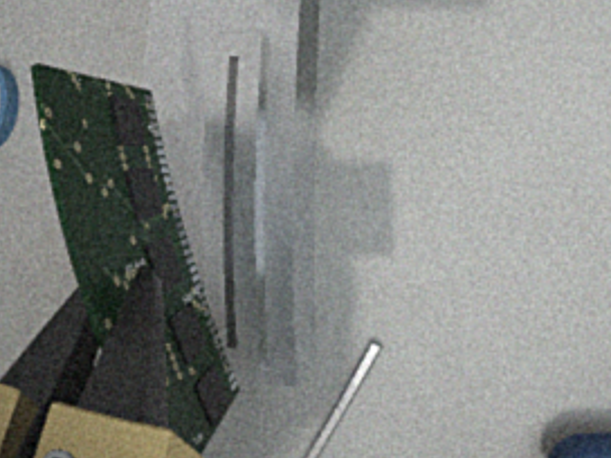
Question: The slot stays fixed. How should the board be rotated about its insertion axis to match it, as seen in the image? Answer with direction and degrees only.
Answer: clockwise 15 degrees

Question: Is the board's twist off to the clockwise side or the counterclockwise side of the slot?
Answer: counterclockwise

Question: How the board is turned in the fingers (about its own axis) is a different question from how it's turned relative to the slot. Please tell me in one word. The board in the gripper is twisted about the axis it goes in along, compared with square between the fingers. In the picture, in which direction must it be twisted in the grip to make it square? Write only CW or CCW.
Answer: CW

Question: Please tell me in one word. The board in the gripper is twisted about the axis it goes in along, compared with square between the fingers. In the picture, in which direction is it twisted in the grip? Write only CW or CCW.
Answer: CCW

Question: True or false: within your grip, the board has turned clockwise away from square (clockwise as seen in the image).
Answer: False

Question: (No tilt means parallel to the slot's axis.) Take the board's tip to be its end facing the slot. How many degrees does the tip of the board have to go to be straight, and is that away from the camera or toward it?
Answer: 5°, toward the camera

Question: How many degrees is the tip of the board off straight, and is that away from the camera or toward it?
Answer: 5°, away from the camera

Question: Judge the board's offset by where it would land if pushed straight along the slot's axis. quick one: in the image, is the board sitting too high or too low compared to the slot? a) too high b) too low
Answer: b

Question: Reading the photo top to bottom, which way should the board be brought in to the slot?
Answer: Toward the top

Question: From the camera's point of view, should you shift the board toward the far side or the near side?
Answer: The near side

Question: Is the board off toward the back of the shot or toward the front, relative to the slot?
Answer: Toward the back

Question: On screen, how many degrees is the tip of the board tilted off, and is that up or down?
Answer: 6°, up
